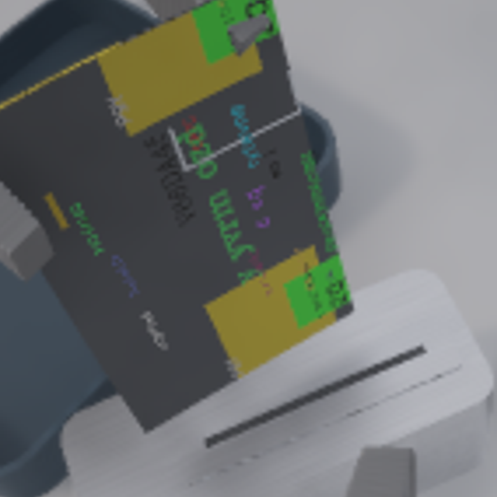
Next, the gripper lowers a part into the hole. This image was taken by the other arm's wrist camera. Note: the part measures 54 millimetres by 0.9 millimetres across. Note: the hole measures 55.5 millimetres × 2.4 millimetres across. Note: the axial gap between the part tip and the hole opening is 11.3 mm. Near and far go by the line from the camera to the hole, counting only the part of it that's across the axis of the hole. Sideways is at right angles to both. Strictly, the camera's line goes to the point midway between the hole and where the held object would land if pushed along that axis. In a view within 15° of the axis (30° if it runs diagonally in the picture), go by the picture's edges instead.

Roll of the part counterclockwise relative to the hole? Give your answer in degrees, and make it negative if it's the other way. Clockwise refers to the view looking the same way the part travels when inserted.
9
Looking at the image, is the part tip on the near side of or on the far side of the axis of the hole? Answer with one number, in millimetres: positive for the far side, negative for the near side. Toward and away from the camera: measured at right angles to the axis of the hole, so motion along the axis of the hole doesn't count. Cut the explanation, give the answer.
6
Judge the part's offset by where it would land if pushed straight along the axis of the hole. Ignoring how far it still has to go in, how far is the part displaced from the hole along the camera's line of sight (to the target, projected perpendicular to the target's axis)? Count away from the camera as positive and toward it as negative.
+6 mm
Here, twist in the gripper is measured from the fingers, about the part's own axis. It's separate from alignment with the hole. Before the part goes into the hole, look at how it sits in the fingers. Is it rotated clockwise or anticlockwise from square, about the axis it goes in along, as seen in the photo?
It's rotated clockwise from square.
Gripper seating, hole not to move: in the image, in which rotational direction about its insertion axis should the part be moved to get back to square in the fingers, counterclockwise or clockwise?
Counterclockwise
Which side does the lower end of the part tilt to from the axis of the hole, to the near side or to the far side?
near side
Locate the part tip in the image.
(250, 370)
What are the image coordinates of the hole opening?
(315, 395)
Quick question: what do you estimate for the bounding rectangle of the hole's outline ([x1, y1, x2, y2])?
[203, 344, 426, 448]
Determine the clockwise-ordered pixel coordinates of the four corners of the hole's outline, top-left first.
(203, 439), (422, 344), (426, 352), (206, 448)
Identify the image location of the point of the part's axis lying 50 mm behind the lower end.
(178, 208)
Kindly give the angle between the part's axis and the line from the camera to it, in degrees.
40 degrees
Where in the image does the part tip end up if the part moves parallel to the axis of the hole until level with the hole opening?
(260, 392)
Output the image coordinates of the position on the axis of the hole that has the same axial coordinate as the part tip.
(307, 373)
